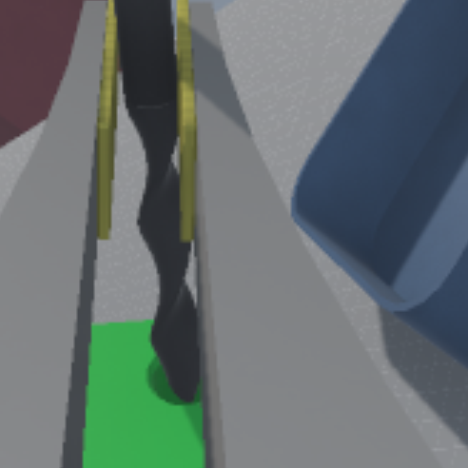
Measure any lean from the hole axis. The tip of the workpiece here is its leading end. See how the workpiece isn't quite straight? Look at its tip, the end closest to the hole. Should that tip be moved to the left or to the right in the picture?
Left
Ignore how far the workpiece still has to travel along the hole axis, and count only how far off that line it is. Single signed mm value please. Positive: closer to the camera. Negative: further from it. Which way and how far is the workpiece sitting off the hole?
1.5
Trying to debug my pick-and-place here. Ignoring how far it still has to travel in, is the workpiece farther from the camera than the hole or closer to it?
Closer
